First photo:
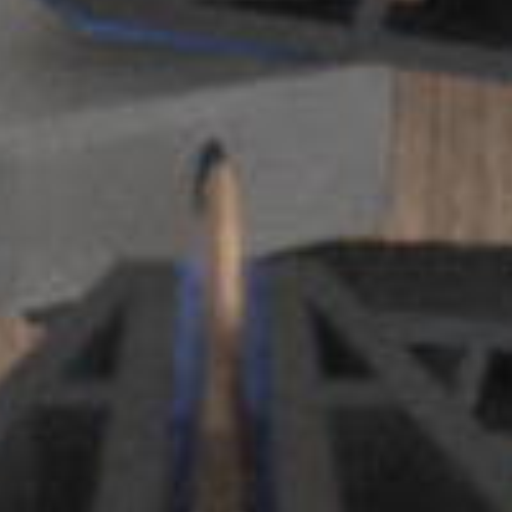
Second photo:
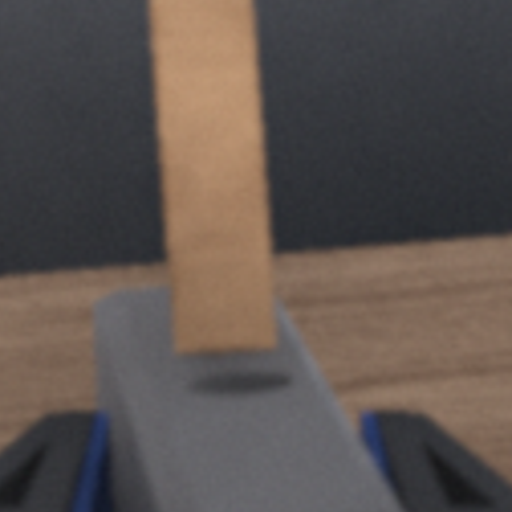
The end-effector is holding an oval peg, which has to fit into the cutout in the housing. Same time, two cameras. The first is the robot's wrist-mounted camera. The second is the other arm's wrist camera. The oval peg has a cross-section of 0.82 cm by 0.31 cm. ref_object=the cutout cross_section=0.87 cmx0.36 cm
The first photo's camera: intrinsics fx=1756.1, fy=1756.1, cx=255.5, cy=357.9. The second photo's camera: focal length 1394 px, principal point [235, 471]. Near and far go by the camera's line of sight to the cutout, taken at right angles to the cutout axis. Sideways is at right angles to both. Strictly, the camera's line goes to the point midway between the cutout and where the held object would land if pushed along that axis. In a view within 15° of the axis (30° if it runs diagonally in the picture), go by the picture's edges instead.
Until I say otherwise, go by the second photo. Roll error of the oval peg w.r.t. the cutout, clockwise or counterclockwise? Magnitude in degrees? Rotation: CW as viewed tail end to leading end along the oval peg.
0°
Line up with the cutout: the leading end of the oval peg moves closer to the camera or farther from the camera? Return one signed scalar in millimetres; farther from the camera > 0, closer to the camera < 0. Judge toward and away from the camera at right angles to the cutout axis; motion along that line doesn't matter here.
-0.5
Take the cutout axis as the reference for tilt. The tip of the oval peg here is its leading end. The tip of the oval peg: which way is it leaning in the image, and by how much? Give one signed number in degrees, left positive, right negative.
-6°
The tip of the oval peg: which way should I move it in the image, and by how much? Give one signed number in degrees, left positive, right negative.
6°
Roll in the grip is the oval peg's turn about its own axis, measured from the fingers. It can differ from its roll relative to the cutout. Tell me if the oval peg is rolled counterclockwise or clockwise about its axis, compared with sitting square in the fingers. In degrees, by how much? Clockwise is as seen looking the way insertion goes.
0°
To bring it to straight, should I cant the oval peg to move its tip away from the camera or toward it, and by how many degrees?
Tip away from the camera, 32°
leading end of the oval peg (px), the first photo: [218, 206]
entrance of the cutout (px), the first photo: [211, 184]
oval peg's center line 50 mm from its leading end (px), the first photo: [217, 472]
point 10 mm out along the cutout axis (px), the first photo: [273, 219]
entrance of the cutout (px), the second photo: [240, 383]
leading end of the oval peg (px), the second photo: [226, 351]
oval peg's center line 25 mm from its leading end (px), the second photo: [203, 32]
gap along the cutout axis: 2.5 mm
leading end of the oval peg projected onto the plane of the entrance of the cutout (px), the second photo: [225, 379]
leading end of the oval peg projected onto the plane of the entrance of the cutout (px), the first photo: [203, 197]
